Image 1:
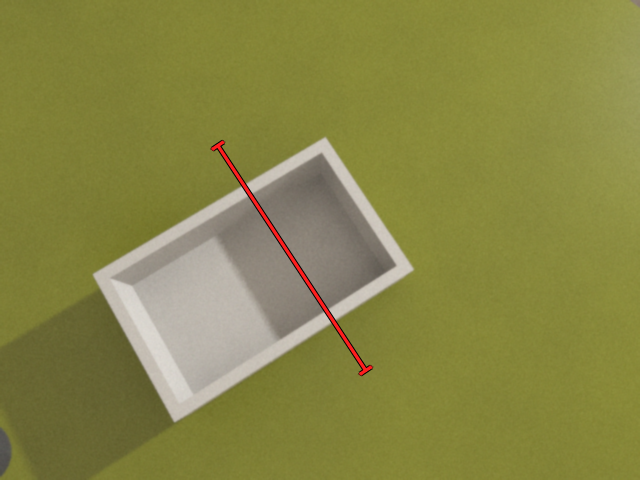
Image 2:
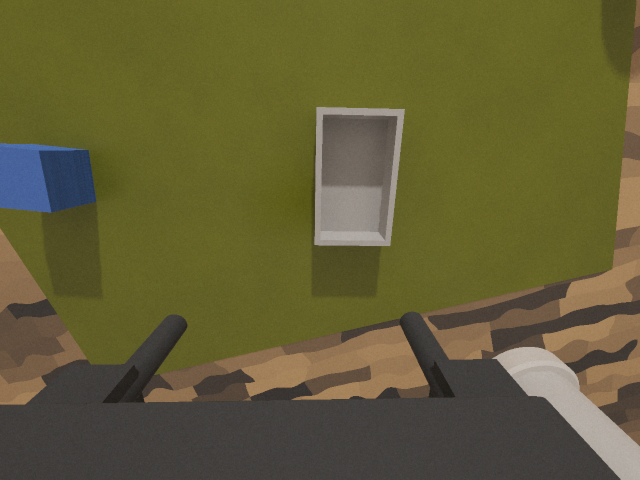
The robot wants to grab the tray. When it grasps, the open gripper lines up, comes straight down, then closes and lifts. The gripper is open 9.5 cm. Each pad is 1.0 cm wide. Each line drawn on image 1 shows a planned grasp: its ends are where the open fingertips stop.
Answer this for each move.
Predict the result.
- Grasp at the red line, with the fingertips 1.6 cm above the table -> It's held firmly, and lifts cleanly.
